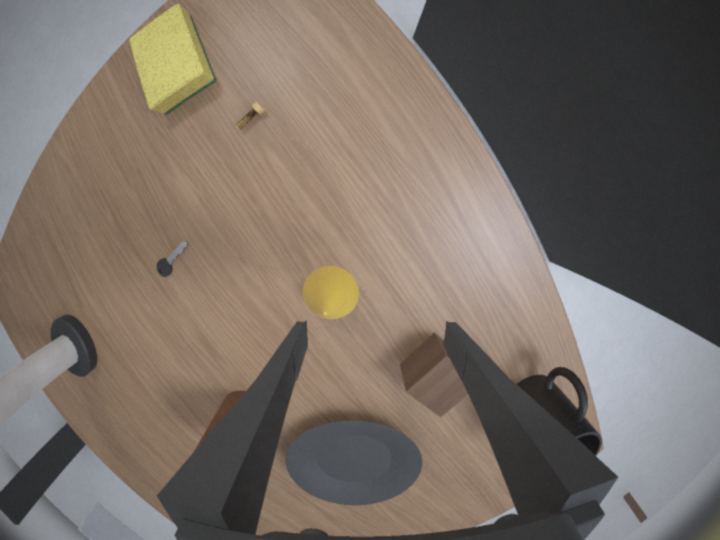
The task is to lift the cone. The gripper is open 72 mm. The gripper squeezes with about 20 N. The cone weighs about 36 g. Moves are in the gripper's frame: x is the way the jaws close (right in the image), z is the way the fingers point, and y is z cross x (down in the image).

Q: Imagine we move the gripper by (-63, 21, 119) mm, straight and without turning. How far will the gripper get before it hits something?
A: About 127 mm

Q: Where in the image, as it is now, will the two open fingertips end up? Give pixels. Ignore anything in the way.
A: (260, 294) and (339, 296)

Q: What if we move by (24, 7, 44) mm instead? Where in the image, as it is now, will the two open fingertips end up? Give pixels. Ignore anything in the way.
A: (355, 313) and (461, 313)

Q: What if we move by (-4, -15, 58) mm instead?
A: (314, 275) and (420, 276)
